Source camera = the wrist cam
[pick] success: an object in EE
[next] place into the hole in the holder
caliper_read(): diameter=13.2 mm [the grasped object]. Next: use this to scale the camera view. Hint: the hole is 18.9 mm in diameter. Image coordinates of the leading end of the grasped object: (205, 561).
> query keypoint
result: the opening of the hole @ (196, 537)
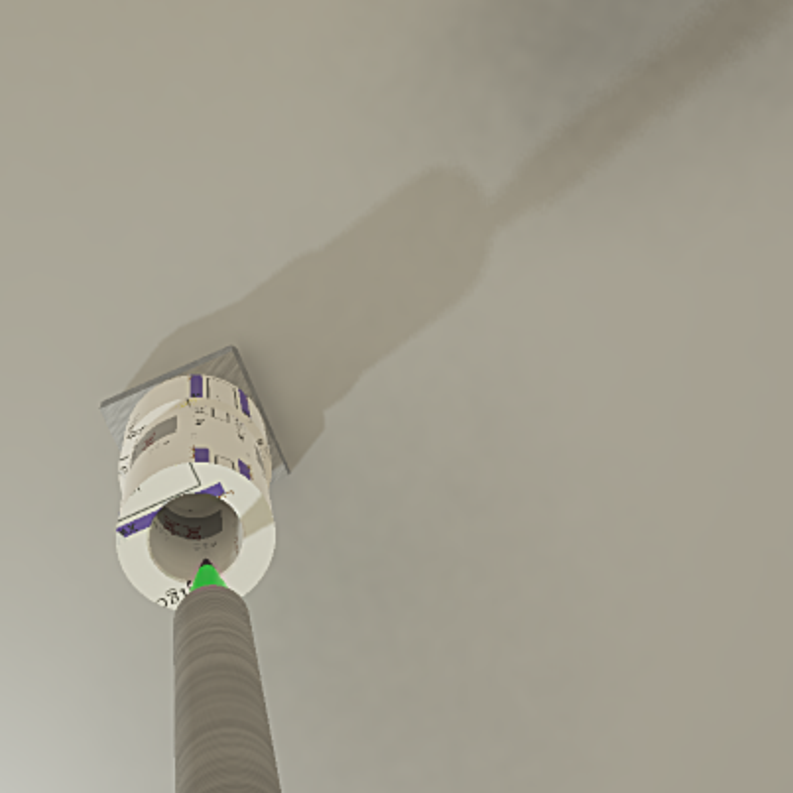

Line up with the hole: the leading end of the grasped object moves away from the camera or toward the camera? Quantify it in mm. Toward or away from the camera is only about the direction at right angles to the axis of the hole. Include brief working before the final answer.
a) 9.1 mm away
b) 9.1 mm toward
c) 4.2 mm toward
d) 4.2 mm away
Leading end at (205, 561), hole at (196, 537)
Gap along the axis ≈ 2.0 mm
Pushed straight in, it lands at (205, 557)
Its miss has a component of 19.8 px away from the camera
Scale that way ≈ 4.69 px/mm
Offset = 19.8 / 4.69 = 4.2 mm
=> c

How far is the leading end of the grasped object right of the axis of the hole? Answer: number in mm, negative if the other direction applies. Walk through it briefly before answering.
Leading end at (205, 561), hole at (196, 537)
Gap along the axis ≈ 2.0 mm
Pushed straight in, it lands at (205, 557)
Its miss has a component of 9.1 px right
Scale that way ≈ 5.01 px/mm
Offset = 9.1 / 5.01 = 1.8 mm
=> 1.8

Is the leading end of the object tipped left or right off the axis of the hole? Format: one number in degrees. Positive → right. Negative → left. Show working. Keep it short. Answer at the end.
Leading end at (205, 561)
50 mm back along its center line: (216, 675)
If it were straight, that would be at (209, 697)
The difference has a component of 7.4 px right
At about 6.49 px/mm, that's 7.4 / 6.49 = 1.1 mm
Its rear end leans asin(1.1 / 50) = 1° that way, so its leading end points left
=> -1

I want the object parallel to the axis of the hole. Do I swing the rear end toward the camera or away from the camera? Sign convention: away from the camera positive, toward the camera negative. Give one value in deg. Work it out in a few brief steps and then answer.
If it were straight, the object would be seen about 24° from end-on
It's seen about 20° from end-on
Its rear end leans 24 - 20 = 4° toward the camera, so its leading end points away from the camera
=> 4
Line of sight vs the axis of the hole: 23°
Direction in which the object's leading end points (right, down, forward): [-0.13, -0.11, 0.99]
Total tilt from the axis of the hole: 4°
